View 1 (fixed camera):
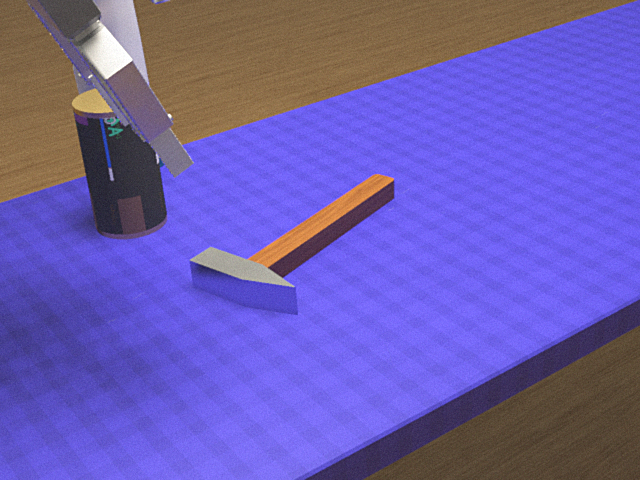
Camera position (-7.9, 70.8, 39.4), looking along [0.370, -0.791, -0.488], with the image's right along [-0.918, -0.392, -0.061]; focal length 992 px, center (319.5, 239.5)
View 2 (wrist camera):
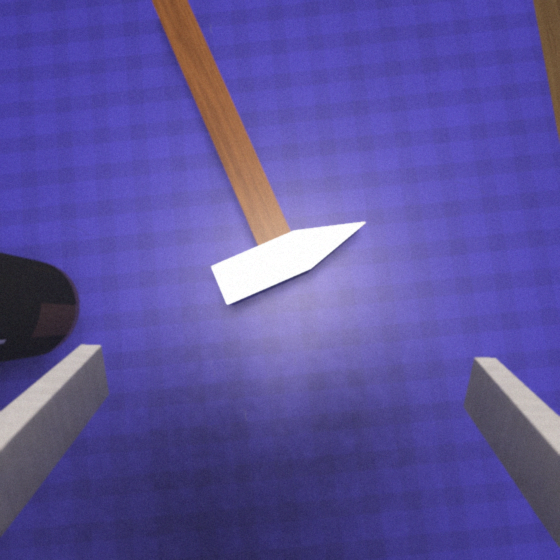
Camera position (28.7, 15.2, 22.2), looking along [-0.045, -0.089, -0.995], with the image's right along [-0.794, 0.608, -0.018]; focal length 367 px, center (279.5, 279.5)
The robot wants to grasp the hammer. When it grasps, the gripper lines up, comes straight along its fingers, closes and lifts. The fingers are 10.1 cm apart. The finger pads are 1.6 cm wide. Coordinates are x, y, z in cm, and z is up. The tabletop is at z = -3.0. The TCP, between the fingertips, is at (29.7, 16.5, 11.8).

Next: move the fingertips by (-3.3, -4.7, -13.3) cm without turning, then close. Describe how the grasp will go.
It's held firmly, and lifts cleanly.
